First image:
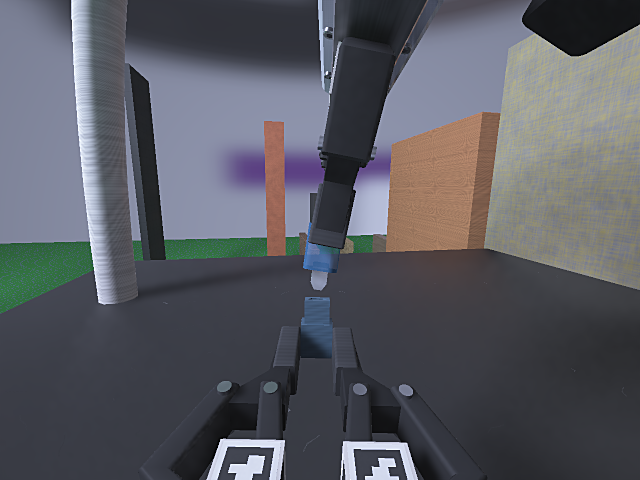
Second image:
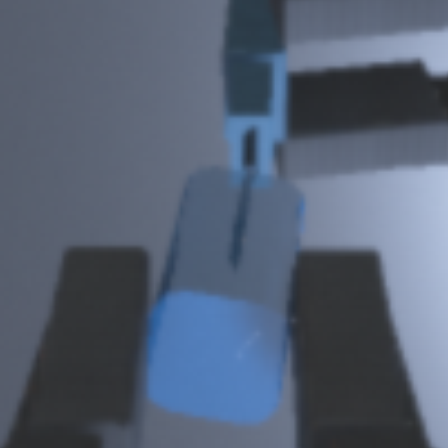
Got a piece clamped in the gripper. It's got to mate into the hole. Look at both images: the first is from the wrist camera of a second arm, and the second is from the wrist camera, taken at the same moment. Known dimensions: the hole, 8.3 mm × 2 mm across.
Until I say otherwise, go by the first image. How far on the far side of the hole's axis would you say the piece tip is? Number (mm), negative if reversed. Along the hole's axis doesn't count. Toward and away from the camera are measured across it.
0.0
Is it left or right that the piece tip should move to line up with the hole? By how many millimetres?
0.0 mm
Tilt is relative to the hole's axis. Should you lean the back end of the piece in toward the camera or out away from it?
toward
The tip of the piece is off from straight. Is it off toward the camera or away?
toward
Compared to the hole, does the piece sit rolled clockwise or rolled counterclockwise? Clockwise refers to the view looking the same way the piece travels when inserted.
clockwise
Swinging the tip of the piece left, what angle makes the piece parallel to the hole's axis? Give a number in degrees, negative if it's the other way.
-6.5
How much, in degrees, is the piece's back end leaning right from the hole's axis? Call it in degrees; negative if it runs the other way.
6.5
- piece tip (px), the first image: (317, 289)
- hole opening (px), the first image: (317, 298)
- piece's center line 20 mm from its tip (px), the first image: (323, 246)
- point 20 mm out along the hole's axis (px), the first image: (318, 256)
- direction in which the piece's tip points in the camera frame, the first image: [-0.14, 0.99, 0.05]
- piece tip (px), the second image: (249, 176)
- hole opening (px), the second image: (250, 152)
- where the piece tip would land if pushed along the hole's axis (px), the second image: (250, 151)
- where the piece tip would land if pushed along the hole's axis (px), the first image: (317, 299)
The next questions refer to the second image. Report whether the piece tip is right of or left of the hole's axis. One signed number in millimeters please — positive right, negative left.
0.0
